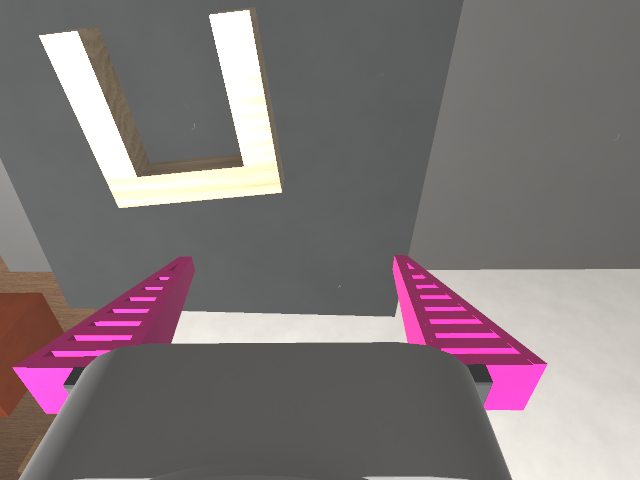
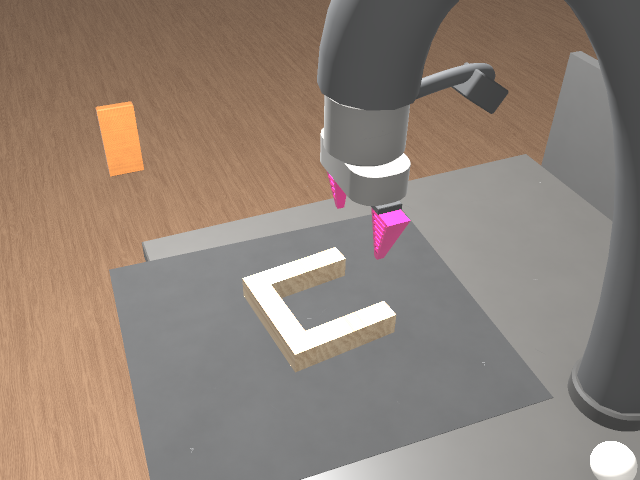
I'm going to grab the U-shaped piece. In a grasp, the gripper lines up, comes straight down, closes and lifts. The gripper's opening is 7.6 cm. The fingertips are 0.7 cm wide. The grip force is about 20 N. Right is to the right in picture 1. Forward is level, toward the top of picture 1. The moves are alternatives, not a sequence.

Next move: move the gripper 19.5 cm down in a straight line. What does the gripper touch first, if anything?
The U-shaped piece

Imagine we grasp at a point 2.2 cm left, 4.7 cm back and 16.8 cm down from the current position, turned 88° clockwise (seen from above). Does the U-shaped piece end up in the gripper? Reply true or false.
false

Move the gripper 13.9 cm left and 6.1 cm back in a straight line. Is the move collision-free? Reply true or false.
true

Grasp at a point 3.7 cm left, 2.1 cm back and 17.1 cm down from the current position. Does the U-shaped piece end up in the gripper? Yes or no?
Yes

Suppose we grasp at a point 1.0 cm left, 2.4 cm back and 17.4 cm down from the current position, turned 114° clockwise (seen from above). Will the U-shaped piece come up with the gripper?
No.

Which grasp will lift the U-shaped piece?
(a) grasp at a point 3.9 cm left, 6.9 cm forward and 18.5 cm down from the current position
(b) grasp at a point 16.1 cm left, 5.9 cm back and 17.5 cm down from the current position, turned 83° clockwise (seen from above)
(a)
